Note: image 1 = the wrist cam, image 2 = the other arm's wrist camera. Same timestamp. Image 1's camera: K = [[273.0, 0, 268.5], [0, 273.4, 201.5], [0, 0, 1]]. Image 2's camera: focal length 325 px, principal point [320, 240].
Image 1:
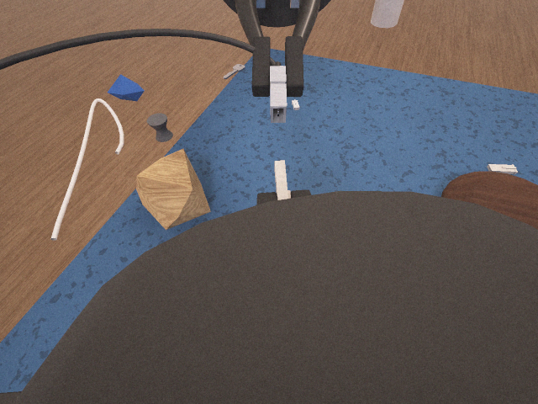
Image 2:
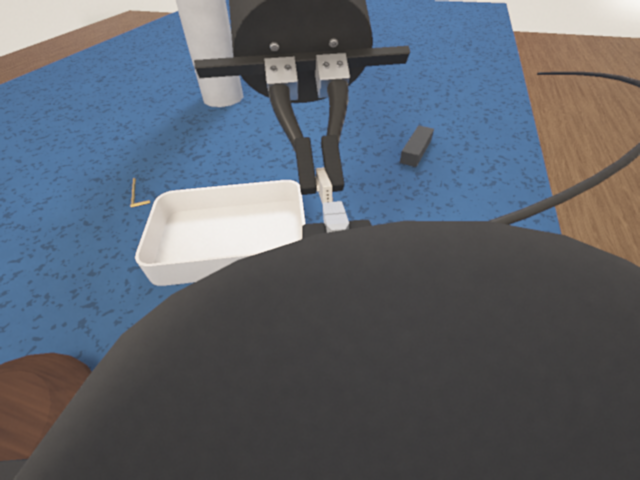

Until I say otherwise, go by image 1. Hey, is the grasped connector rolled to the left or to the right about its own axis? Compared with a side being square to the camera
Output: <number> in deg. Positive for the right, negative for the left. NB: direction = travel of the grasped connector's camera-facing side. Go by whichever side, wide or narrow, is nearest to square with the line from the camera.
+3.2

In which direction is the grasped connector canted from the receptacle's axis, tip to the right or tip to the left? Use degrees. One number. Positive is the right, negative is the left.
-3.5

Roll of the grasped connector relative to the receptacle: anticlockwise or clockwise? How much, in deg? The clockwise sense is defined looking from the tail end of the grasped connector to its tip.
0.0°

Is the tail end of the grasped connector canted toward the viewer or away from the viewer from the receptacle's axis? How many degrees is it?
2.3° toward

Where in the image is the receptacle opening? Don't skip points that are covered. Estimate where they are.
[278, 115]

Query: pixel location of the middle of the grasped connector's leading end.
[279, 165]

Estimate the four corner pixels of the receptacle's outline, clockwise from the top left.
[273, 108], [283, 108], [283, 121], [273, 121]

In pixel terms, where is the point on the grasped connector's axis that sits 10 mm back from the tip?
[281, 185]

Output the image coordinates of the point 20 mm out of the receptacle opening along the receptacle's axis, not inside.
[279, 152]

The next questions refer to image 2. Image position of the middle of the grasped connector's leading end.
[327, 196]

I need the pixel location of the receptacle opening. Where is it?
[332, 217]

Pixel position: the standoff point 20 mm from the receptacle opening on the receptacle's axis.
[328, 201]

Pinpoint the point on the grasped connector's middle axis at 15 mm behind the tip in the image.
[323, 186]

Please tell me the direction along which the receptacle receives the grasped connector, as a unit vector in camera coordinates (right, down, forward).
[0.06, 0.44, -0.89]

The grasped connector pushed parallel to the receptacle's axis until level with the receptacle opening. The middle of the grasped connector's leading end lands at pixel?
[332, 217]

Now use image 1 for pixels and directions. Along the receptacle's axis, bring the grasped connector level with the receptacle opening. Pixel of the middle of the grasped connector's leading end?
[278, 115]
